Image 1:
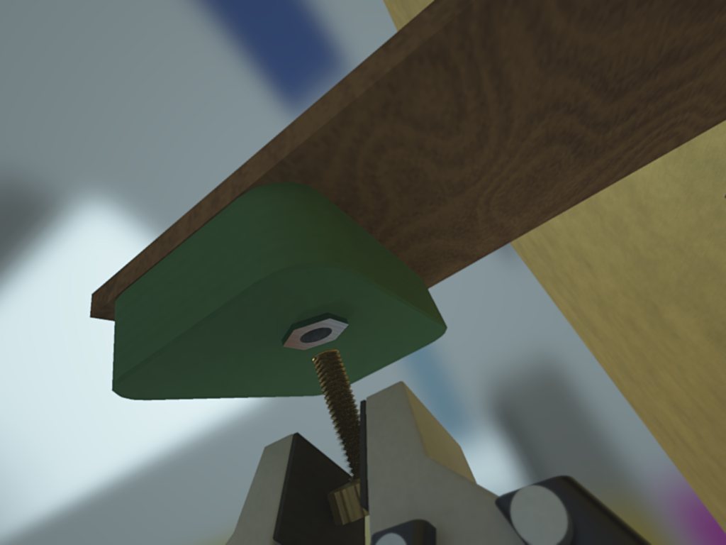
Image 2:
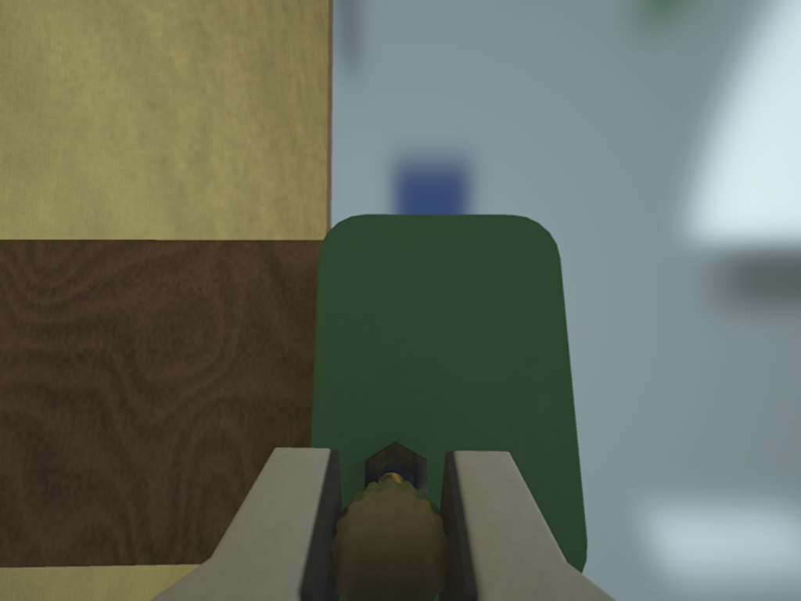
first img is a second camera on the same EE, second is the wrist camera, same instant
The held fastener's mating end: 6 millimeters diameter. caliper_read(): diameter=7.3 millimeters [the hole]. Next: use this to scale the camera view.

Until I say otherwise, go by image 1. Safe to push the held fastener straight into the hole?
No. Move the held fastener 0.7 mm to the left and 0.5 mm away from the viewer. Then guide it straight in.
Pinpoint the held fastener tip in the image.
(325, 354)
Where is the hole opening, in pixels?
(316, 335)
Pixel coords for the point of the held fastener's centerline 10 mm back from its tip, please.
(340, 402)
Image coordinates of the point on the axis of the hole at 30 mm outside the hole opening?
(361, 490)
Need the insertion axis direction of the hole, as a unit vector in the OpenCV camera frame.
[-0.33, -0.81, 0.48]
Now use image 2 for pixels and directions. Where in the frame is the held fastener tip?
(391, 488)
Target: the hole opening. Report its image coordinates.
(396, 480)
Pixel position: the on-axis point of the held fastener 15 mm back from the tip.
(391, 516)
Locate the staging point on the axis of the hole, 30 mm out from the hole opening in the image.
(398, 552)
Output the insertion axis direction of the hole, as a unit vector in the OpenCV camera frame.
[-0.02, 0.19, 0.98]
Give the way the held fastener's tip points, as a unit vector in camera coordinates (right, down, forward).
[-0.02, 0.23, 0.97]
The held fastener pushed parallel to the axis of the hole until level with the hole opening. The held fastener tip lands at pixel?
(391, 481)
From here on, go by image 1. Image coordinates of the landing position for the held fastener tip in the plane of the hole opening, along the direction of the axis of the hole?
(319, 333)
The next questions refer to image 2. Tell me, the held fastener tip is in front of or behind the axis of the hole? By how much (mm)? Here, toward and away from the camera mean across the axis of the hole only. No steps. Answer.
0.0 mm
